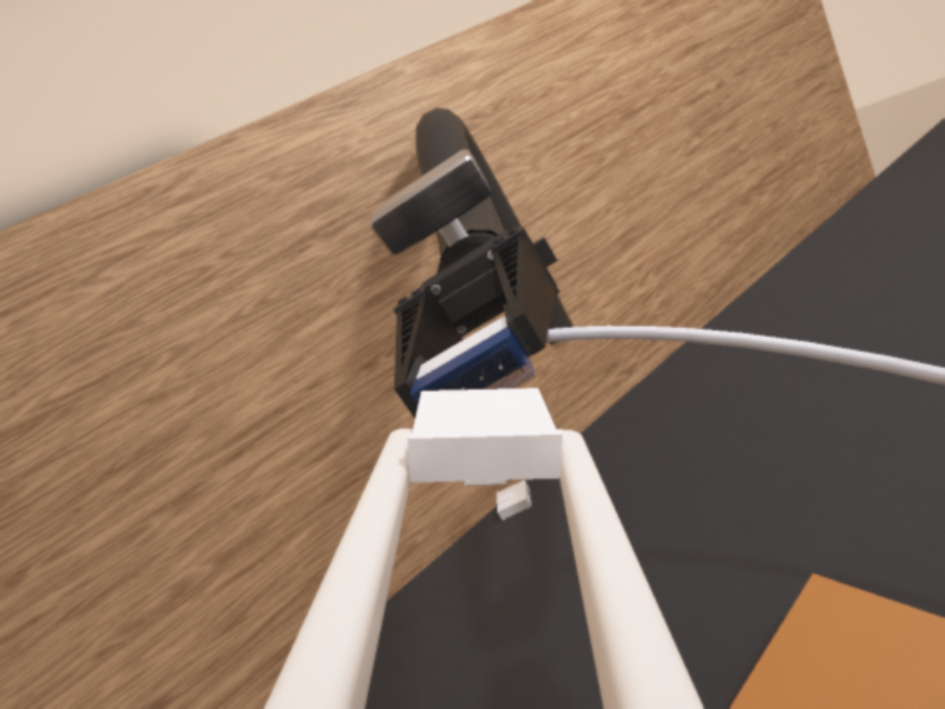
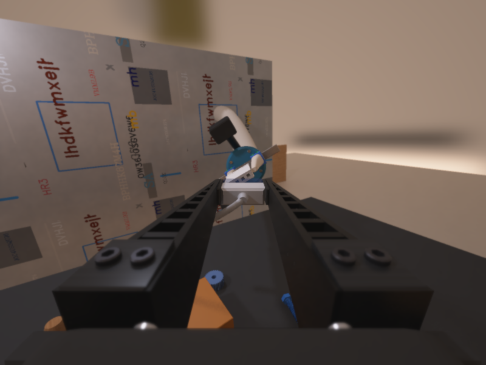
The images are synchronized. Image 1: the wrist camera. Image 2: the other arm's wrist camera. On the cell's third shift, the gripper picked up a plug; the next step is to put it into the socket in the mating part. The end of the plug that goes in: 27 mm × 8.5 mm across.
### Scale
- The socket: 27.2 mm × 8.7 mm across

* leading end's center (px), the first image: [480, 406]
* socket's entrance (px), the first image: [472, 385]
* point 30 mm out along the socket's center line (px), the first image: [468, 435]
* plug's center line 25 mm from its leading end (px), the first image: [485, 455]
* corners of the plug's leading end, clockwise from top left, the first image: [422, 391], [537, 388], [537, 421], [423, 424]
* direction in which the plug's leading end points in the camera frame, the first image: [-0.03, -0.26, 0.96]
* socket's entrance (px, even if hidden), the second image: [243, 185]
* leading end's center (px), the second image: [240, 180]
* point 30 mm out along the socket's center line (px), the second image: [243, 176]
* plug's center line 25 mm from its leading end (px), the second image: [239, 173]
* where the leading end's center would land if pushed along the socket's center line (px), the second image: [239, 185]
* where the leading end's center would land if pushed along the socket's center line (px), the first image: [481, 381]

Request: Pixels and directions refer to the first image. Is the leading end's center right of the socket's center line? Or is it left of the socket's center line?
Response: right

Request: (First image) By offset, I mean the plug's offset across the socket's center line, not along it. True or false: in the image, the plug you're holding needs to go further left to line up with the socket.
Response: True

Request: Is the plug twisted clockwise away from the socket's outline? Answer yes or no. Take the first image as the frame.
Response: Yes

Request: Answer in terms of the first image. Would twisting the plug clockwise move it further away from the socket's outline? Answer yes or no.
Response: Yes

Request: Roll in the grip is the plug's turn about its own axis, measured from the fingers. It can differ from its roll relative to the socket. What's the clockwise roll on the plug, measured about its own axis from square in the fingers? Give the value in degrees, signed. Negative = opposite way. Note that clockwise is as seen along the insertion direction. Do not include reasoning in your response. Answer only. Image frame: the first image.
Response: -1

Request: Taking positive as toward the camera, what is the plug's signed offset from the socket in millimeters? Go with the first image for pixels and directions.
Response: +1.4 mm

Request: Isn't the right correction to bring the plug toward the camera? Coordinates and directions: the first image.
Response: No

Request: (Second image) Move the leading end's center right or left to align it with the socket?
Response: right
